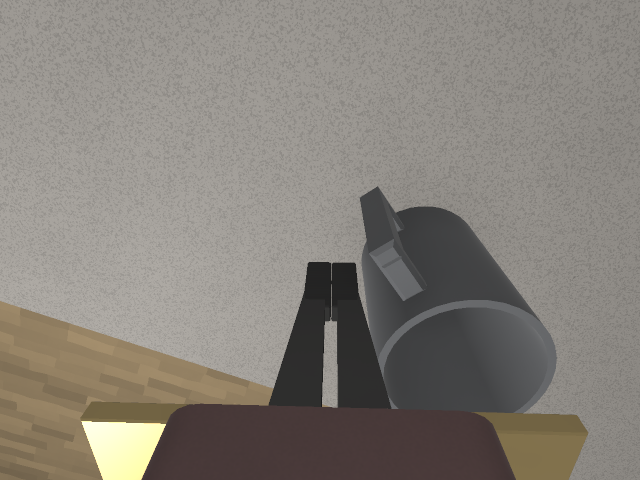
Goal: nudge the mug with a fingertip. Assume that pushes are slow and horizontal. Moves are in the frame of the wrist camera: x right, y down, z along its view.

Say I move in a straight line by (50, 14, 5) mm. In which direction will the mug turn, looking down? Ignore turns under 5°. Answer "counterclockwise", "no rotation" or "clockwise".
clockwise

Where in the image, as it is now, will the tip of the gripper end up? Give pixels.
(435, 298)

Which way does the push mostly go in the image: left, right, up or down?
right

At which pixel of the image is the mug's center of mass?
(428, 290)

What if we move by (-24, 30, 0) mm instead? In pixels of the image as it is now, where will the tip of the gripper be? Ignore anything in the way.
(280, 332)

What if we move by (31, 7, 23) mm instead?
(389, 279)

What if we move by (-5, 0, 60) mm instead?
(320, 261)

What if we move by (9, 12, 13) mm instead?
(349, 290)

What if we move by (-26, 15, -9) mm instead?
(274, 304)

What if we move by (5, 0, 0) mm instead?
(343, 268)

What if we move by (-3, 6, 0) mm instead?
(326, 281)
